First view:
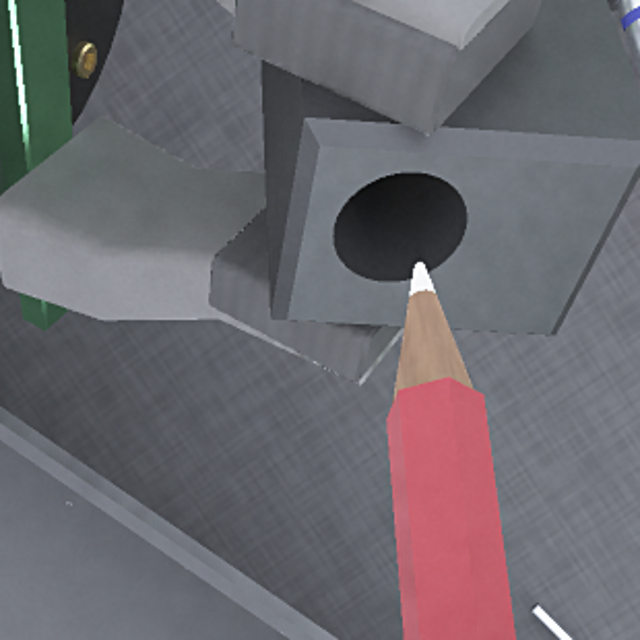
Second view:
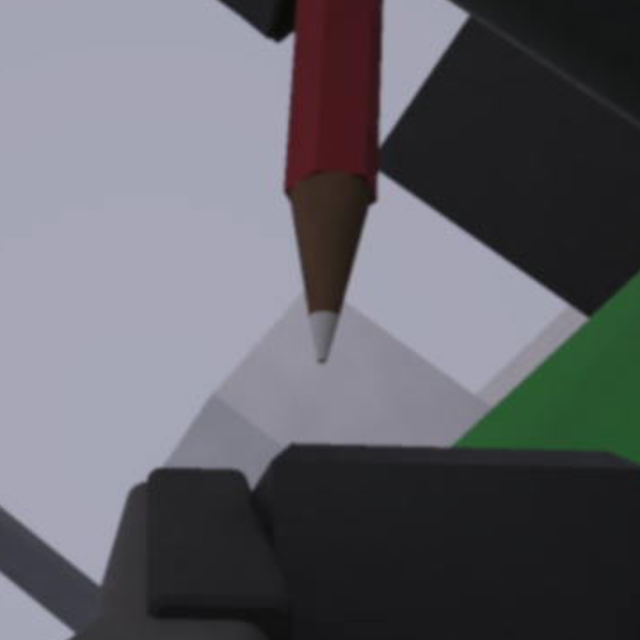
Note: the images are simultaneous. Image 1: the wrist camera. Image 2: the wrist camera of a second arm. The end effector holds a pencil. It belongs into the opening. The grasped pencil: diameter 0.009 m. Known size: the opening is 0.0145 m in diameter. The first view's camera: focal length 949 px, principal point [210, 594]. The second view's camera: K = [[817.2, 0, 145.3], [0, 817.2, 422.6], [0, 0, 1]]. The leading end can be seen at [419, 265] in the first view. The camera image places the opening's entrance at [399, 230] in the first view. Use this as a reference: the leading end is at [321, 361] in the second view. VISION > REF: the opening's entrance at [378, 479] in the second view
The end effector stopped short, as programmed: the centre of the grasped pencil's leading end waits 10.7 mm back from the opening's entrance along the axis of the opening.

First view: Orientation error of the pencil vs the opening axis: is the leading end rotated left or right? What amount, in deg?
right, 2 deg
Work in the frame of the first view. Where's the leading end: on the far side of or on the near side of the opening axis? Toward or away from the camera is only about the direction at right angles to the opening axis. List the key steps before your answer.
The first view: leading end at [419, 265], opening at [399, 230]
The second view: leading end at [321, 361], opening at [378, 479]
Let g be the gap along the axis, d the offset away from the first view's camera, and s the offset to the right in the first view
s ≈ 1.5 mm
In the first view it looks 3.7 mm out along the axis: 0.65 g + 0.76 d - 0.01 s = 3.7
In the second view it looks 10.7 mm out along the axis: 0.97 g - 0.14 d - 0.18 s = 10.7
Solving: g = 10.7 mm, d = -4.3 mm
=> near side
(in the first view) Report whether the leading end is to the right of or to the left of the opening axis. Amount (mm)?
right, 1.5 mm
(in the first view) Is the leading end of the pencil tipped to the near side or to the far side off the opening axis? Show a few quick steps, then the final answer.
If it were straight, the pencil would be seen about 42° from end-on
It's seen about 47° from end-on
Its tail end leans 47 - 42 = 5° to the far side, so its leading end points to the near side
=> near side
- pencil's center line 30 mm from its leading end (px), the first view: [447, 531]
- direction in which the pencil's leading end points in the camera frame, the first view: [0.01, -0.91, 0.42]
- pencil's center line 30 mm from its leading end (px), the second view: [336, 84]
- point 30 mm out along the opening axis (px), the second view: [359, 176]
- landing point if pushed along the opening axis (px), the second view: [327, 477]
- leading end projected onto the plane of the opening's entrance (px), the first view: [408, 195]
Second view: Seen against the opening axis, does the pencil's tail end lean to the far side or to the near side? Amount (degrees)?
far side, 1 deg
